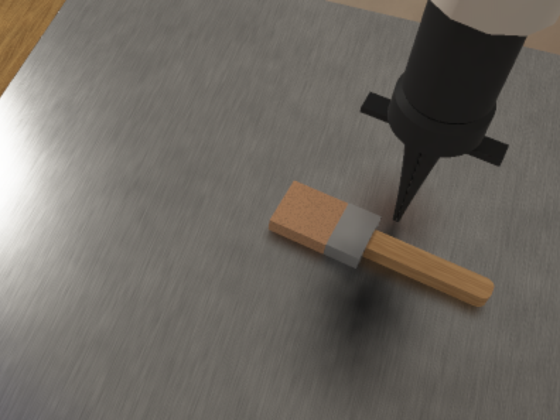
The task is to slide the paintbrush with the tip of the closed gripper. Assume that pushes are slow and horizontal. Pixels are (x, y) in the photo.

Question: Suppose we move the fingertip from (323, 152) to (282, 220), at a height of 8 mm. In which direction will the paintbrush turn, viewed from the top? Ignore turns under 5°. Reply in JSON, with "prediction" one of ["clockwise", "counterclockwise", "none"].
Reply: {"prediction": "counterclockwise"}
